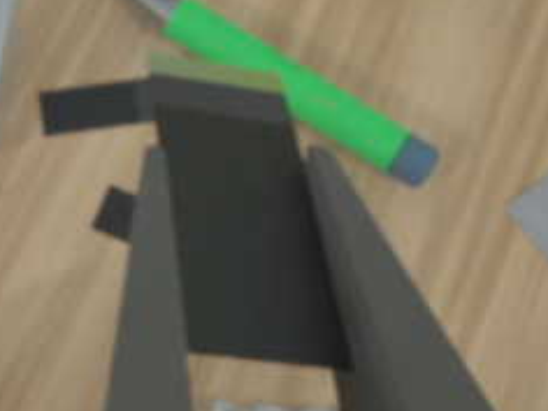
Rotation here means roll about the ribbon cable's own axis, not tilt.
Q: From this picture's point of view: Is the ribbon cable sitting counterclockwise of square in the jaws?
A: no
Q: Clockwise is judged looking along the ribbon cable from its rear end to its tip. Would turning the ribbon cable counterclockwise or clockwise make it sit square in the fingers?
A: counterclockwise
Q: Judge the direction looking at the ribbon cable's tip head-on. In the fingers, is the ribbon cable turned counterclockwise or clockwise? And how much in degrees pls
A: 12.3° counterclockwise
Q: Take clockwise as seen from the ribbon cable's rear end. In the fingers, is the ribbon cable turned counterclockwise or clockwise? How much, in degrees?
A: 12.3° clockwise
